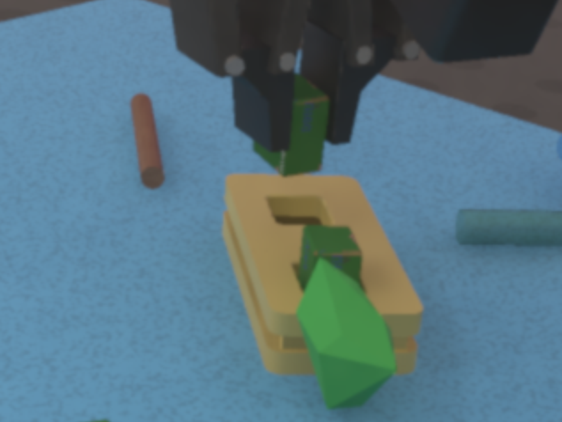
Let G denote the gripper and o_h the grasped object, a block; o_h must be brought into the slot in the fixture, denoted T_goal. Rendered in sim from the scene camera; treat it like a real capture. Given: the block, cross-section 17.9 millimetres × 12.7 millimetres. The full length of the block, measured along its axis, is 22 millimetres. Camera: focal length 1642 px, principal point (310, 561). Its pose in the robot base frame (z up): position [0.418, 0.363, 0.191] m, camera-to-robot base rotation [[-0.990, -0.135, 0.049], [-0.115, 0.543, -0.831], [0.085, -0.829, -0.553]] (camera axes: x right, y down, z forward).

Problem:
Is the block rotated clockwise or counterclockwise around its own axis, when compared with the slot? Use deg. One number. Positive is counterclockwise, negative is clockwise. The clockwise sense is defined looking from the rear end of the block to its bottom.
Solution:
+20
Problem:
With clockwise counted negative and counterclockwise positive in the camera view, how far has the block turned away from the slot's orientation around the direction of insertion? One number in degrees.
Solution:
+20°
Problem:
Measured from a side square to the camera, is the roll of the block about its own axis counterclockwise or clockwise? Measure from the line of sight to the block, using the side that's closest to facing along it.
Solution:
Counterclockwise
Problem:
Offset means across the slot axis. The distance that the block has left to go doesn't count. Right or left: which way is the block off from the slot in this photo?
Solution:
It's off to the left.
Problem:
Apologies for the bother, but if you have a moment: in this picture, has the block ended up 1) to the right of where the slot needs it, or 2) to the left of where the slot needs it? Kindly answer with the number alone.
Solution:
2
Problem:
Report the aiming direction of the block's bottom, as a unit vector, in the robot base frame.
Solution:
[0.02, -0.08, -1.00]
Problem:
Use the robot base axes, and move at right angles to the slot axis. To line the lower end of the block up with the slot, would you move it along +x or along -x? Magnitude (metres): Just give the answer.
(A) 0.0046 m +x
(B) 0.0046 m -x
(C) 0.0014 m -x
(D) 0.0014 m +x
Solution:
B
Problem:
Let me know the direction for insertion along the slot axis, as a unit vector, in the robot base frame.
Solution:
[0.00, 0.00, -1.00]
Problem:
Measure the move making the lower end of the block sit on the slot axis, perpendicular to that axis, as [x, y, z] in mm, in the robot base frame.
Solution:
[-4.6, -1.4, 0.0]
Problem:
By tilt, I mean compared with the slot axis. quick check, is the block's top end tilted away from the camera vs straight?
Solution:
no
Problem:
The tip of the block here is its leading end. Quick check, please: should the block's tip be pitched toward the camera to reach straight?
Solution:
Yes
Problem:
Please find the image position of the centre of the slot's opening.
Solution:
(299, 209)
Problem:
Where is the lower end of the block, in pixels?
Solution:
(286, 162)
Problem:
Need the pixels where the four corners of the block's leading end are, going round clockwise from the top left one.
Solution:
(254, 152), (289, 147), (318, 171), (283, 177)
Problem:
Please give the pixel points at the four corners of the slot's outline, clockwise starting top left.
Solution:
(265, 194), (320, 195), (334, 225), (277, 224)
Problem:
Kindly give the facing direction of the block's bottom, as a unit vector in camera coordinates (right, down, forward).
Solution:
[-0.10, 0.78, 0.62]
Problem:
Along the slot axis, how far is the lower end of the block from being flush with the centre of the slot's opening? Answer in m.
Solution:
0.0139 m
